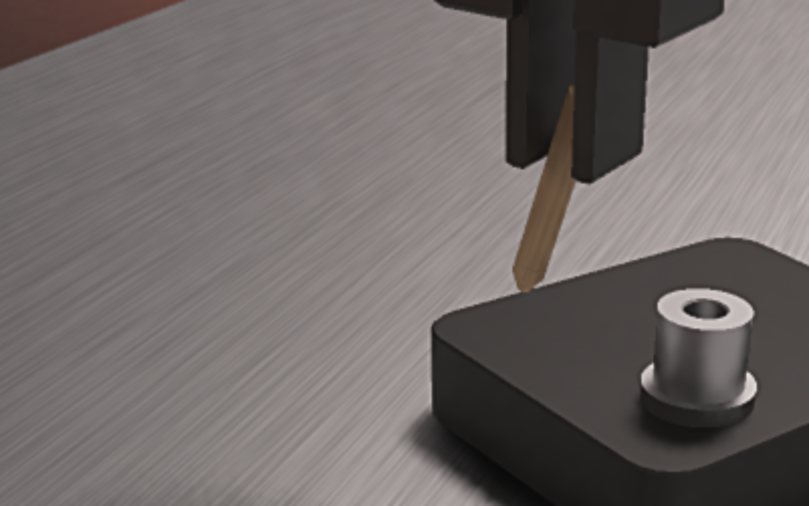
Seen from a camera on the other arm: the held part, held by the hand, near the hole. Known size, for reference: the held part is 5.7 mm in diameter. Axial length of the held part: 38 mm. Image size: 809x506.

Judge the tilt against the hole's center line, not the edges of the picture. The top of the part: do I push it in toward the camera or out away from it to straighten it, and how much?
Out away from the camera, 8 degrees

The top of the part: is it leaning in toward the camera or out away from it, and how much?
In toward the camera, 8 degrees

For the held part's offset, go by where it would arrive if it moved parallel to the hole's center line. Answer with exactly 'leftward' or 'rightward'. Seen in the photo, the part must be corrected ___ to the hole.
rightward

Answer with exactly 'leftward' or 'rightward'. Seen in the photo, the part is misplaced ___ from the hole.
leftward

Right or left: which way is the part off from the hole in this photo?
It's off to the left.

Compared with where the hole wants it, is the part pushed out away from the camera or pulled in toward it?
Pushed out

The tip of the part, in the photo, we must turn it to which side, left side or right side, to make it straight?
right

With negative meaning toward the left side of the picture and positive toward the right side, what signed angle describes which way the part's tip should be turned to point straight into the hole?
+15°

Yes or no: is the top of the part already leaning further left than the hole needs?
no
